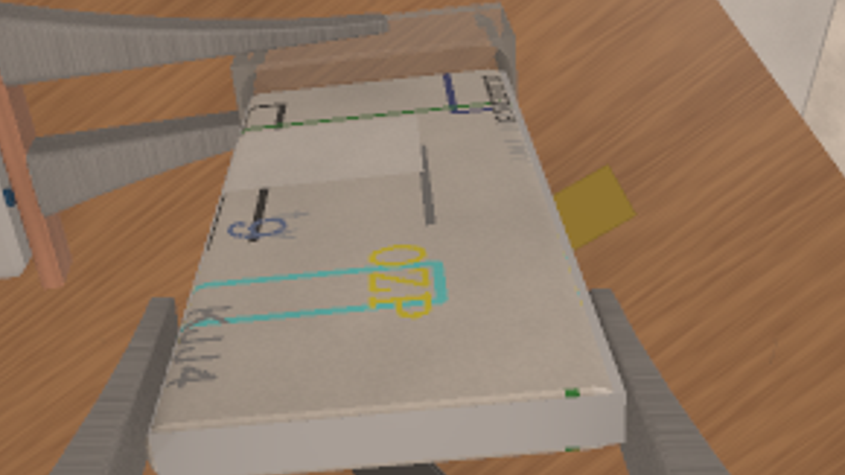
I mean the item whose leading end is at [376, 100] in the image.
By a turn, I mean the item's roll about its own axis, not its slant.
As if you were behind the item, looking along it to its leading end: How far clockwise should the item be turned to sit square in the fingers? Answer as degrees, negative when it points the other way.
+5
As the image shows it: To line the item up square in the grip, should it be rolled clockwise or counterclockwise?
clockwise
